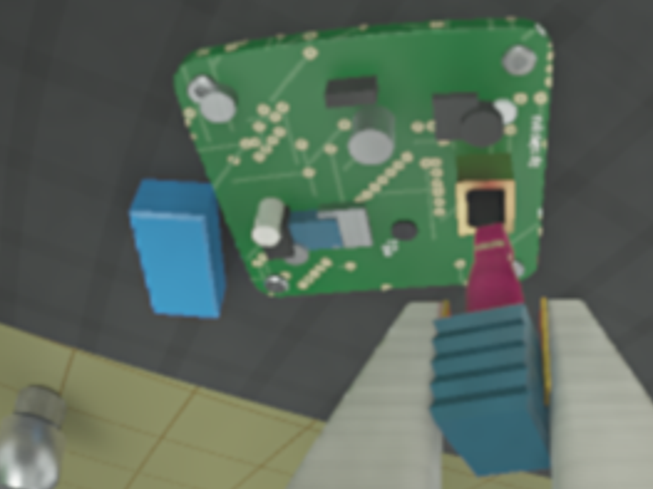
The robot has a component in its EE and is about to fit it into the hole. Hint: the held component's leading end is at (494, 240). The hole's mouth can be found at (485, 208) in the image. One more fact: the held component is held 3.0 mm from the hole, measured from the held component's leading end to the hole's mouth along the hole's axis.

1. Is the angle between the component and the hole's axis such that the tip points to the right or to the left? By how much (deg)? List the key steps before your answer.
Tip at (494, 240)
30 mm back along its center line: (497, 383)
If it were straight, that would be at (506, 383)
The difference has a component of 9.2 px to the left
At about 6.51 px/mm, that's 9.2 / 6.51 = 1.4 mm
Its tail end leans asin(1.4 / 30) = 3° that way, so its tip points to the right
Final answer: 3° right
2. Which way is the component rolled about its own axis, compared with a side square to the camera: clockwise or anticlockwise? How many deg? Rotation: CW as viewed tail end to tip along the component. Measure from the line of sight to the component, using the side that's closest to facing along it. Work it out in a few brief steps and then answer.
Across its tip, its midline runs from (480, 243) to (508, 237)
Square to the camera, that would run from (479, 240) to (508, 240)
So it's rolled about 14° anticlockwise
Final answer: 14° anticlockwise
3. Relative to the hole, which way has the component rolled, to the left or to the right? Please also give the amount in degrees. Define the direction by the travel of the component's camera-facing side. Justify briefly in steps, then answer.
Across its tip, its midline runs from (480, 243) to (508, 237)
Matched to the hole, that would run from (479, 240) to (508, 240)
So it's rolled about 15° to the left
Final answer: 15° left
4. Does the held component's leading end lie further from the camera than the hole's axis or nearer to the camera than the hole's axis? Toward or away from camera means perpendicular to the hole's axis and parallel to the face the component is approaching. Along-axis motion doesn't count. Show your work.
Tip at (494, 240), hole at (485, 208)
Gap along the axis ≈ 3.0 mm
Pushed straight in, it lands at (493, 228)
Its miss has a component of 20.9 px further from the camera
Scale that way ≈ 3.89 px/mm
Offset = 20.9 / 3.89 = 5.4 mm
Final answer: Further
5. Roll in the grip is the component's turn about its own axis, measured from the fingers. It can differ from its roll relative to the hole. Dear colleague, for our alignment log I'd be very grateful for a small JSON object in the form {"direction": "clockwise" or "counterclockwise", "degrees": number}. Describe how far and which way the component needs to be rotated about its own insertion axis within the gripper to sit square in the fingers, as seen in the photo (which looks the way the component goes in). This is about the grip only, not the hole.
{"direction": "clockwise", "degrees": 14}
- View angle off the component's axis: 47°
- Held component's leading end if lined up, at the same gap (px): (486, 220)
